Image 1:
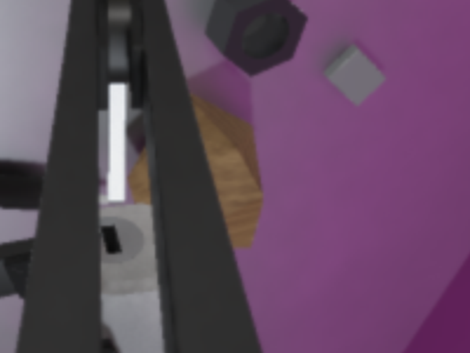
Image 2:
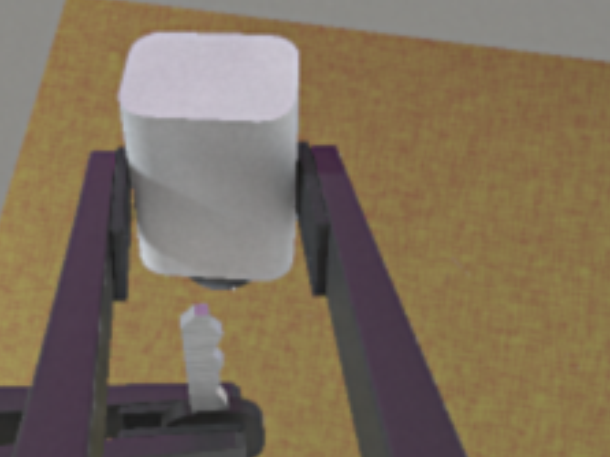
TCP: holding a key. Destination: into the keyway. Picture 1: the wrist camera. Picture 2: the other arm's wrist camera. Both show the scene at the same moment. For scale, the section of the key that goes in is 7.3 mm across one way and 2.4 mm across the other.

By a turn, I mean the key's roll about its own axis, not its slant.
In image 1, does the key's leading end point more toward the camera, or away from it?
away
